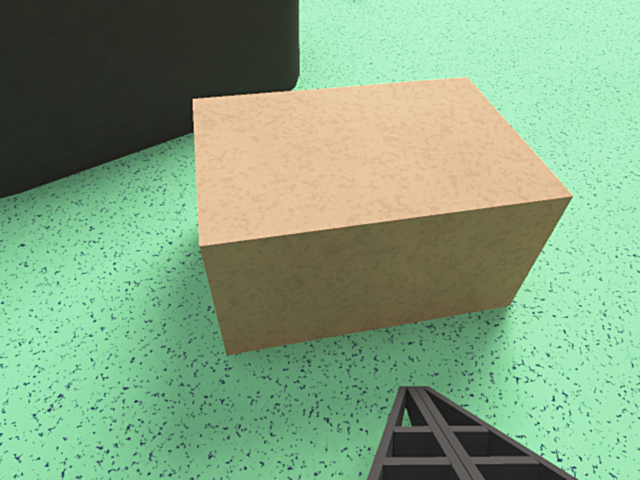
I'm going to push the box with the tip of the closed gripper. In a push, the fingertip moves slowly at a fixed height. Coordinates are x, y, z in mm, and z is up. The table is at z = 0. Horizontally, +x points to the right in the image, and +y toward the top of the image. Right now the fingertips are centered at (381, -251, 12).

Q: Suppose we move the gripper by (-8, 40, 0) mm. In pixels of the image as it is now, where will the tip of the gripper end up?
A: (370, 271)

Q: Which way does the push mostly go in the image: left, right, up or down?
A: up

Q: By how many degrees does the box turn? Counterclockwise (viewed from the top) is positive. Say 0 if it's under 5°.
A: 0

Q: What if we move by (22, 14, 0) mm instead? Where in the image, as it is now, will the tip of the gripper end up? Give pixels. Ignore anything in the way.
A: (486, 345)
